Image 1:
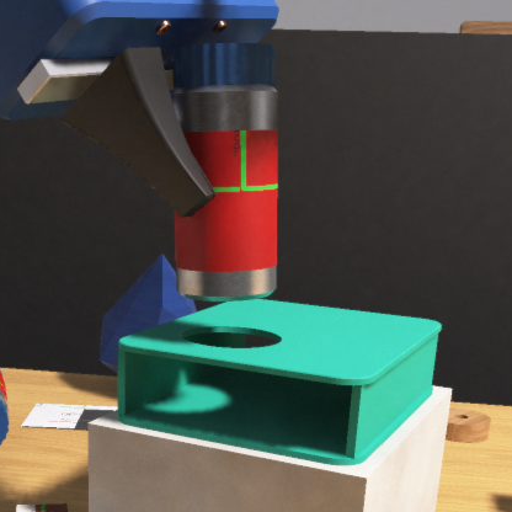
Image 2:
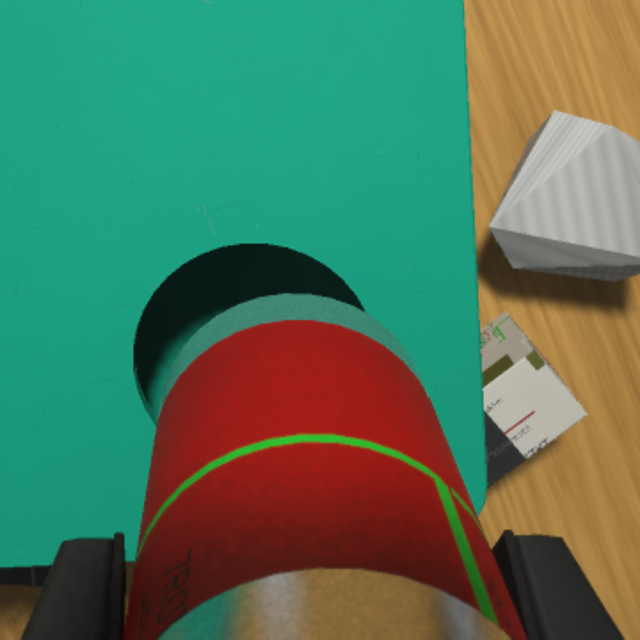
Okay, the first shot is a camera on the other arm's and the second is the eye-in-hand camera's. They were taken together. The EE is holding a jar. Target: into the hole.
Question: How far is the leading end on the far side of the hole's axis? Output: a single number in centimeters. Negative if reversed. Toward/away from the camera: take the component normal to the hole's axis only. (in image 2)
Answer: +0.02
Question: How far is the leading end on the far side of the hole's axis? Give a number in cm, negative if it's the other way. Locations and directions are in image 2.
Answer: +0.02
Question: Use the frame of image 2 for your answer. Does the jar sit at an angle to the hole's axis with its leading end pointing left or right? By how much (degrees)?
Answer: left, 1°
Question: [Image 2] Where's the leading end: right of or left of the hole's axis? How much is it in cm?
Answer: right, 0.52 cm
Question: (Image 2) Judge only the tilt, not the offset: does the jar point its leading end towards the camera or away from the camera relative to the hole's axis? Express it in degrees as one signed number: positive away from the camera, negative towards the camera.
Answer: -3
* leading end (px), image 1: (226, 293)
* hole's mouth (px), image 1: (231, 336)
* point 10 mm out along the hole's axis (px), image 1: (232, 309)
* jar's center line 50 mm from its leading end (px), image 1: (224, 147)
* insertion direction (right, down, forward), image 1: [-0.04, 0.93, 0.35]
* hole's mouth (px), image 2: (254, 361)
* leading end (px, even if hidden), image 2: (292, 412)
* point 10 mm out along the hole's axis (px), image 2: (253, 389)
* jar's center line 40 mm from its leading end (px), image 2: (316, 628)
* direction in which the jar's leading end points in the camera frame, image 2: [0.02, -0.19, 0.98]
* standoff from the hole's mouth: 1.66 cm
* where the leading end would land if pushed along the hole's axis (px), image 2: (288, 362)
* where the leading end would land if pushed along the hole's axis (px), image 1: (224, 339)
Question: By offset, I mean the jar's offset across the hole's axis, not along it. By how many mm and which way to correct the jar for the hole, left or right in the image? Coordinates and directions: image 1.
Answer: 2.6 mm right
